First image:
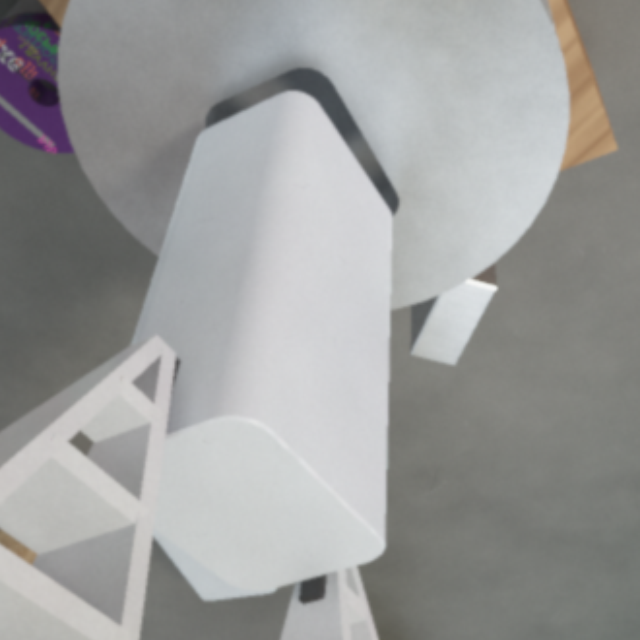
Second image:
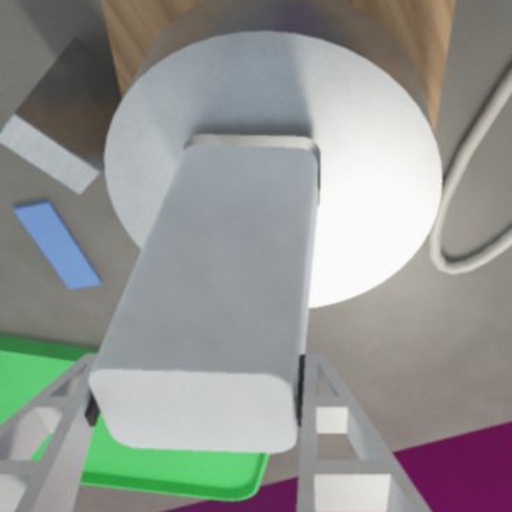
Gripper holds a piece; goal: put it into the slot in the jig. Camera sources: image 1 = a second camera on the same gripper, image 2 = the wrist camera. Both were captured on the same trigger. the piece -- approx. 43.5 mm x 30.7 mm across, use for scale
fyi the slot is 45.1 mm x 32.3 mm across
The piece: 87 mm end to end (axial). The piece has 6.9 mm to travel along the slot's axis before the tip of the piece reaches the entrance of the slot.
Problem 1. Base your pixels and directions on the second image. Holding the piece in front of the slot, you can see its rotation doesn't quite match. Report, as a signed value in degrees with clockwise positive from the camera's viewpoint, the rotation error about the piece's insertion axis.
-2 degrees
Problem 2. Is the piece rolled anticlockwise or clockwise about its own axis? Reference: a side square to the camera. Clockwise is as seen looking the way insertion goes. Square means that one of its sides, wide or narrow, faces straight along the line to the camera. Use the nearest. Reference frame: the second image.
anticlockwise
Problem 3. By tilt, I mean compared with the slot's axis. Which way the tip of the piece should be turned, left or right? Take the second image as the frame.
It should be turned to the left.
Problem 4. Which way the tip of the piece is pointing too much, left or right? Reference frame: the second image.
It points too much to the right.
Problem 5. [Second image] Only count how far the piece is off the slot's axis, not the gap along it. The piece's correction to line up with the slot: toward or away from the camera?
Away
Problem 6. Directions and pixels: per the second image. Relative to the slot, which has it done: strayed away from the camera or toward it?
toward
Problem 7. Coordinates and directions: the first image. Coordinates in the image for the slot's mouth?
(305, 165)
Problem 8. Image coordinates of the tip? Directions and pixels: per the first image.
(297, 184)
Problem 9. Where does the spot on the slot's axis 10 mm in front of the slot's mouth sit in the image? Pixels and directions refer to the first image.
(301, 189)
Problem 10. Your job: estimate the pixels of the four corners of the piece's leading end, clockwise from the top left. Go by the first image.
(185, 138), (304, 81), (401, 225), (292, 269)
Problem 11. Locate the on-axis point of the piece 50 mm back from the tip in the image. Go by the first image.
(273, 342)
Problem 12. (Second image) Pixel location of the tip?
(251, 186)
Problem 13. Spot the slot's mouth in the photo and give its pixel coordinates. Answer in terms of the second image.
(254, 177)
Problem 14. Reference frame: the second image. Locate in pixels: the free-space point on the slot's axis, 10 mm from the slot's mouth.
(251, 194)
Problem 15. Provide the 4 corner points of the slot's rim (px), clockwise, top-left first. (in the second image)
(180, 133), (321, 137), (320, 216), (192, 213)
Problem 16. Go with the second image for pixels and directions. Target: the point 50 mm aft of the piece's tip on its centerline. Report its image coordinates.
(225, 294)
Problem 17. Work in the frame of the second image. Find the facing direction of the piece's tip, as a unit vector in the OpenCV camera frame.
[0.04, -0.66, 0.75]
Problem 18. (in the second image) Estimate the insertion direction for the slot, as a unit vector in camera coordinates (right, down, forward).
[0.00, -0.66, 0.75]
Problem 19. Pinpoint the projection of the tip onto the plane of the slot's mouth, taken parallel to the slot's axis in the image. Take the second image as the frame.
(253, 174)
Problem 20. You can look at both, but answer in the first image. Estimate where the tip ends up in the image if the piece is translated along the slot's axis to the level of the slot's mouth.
(301, 167)
